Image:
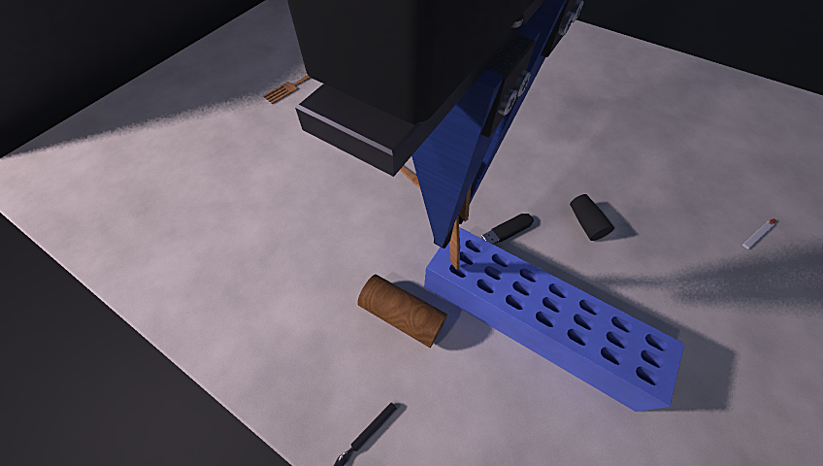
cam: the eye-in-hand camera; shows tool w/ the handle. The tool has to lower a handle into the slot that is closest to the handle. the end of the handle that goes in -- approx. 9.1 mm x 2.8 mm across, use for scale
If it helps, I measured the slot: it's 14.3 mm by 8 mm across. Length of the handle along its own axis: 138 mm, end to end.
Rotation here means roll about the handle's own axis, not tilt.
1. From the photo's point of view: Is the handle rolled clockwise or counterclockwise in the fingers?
Clockwise
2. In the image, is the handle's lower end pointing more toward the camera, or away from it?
Away
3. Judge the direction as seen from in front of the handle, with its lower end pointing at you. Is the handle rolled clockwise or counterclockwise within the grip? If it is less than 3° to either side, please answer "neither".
Counterclockwise
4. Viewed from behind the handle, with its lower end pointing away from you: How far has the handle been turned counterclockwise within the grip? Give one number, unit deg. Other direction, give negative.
-24
